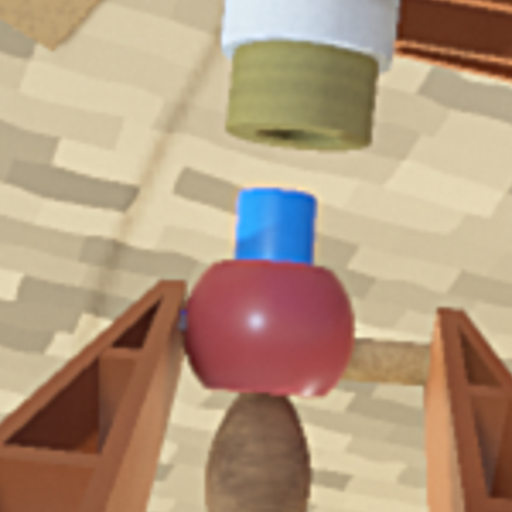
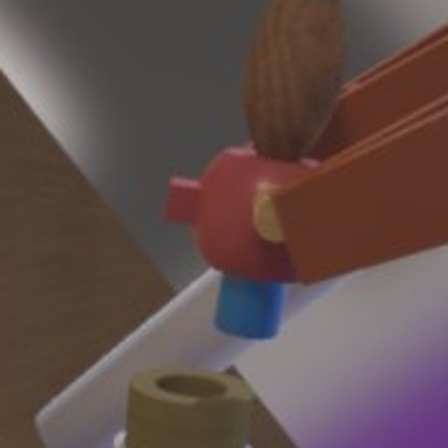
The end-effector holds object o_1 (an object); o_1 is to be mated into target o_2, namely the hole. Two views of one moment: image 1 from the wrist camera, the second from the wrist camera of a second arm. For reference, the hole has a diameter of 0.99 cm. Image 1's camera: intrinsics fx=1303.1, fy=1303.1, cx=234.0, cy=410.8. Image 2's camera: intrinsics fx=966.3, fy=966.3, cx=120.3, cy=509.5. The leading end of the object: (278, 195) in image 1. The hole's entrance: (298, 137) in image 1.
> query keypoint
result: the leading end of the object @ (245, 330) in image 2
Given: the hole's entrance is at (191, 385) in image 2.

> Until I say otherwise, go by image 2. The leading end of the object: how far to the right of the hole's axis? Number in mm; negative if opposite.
7
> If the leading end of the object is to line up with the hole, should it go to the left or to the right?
left
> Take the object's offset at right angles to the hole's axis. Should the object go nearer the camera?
Yes
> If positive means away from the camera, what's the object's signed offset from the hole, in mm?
+3 mm
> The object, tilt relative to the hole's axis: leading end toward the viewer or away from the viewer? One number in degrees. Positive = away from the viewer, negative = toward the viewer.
1
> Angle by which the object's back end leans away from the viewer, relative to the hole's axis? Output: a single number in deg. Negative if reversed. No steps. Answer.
-1
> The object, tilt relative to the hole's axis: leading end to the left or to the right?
left
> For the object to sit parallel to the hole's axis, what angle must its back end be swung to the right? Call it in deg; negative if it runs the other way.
-3
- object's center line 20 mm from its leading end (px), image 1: (266, 367)
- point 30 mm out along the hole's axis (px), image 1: (272, 384)
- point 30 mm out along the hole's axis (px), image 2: (217, 161)
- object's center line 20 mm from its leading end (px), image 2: (273, 182)
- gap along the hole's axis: 8 mm
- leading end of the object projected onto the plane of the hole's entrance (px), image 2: (238, 384)
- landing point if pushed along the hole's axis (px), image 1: (285, 126)
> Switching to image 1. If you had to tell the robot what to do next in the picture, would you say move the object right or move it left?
I'd say move it right.
